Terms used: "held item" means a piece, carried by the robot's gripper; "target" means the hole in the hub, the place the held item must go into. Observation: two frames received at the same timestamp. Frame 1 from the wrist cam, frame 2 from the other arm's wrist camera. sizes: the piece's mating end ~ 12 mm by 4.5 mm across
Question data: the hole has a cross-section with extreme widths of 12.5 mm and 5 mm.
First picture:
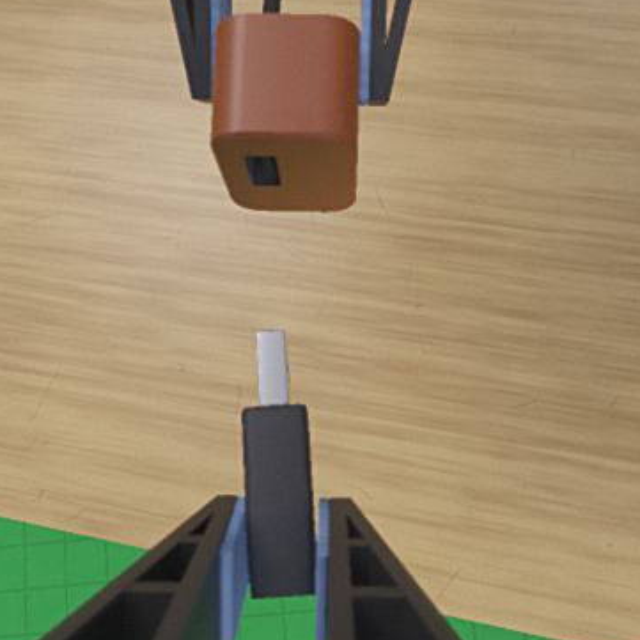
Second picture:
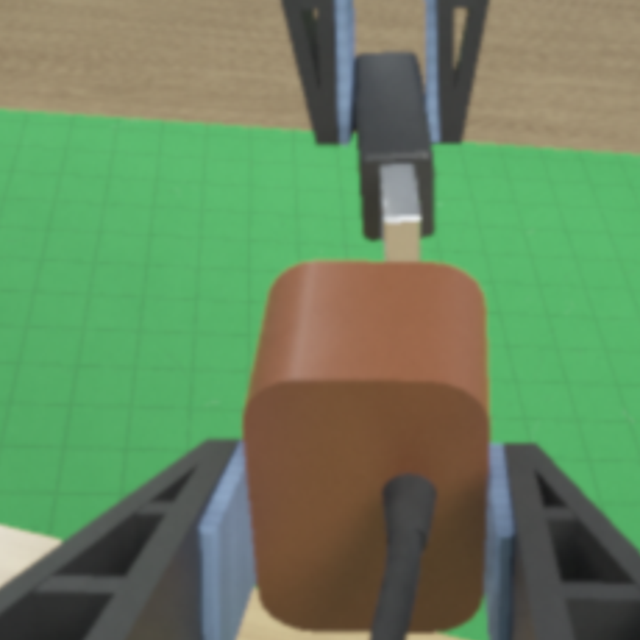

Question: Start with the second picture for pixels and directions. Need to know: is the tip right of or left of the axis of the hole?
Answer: left
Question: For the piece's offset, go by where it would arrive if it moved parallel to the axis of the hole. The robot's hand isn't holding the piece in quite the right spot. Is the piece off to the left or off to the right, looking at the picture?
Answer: It's off to the left.
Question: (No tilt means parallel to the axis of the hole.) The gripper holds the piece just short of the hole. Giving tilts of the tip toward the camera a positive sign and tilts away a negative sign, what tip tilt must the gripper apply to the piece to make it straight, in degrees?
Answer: +4°
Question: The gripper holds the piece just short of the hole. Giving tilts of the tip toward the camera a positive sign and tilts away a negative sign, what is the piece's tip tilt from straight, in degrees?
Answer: -4°
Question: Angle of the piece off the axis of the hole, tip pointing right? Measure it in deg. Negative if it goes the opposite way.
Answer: +6
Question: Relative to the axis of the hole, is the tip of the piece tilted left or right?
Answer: right
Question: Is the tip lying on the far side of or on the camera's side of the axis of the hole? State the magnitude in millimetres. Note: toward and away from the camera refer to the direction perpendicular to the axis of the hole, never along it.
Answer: 4.4 mm to the far side
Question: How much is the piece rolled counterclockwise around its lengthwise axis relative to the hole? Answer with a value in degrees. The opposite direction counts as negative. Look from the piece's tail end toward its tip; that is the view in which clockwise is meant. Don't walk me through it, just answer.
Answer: -1
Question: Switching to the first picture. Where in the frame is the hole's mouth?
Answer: (263, 171)
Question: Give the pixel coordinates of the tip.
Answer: (272, 339)
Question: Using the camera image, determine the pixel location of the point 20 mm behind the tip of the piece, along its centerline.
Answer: (278, 463)
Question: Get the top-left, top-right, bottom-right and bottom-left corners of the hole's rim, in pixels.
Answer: (243, 155), (275, 156), (282, 186), (252, 185)
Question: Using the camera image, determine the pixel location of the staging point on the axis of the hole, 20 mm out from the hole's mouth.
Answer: (258, 292)
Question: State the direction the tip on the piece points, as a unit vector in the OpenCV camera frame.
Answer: [-0.06, -0.97, 0.24]
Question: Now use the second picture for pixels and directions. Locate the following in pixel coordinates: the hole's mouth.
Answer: (414, 364)
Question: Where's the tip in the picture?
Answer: (403, 256)
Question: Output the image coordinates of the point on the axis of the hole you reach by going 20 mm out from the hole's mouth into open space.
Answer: (419, 258)
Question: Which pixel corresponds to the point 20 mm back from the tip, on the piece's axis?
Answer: (394, 166)
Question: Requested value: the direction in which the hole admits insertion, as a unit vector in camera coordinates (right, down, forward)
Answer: [-0.01, 0.54, -0.84]
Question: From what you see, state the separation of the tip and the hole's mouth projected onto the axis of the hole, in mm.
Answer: 26.7
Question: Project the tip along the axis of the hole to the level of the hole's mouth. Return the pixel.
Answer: (395, 395)
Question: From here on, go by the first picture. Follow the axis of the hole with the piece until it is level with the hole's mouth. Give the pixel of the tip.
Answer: (278, 182)
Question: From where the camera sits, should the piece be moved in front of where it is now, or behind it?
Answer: in front
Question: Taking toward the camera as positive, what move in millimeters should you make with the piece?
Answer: 4.1 mm
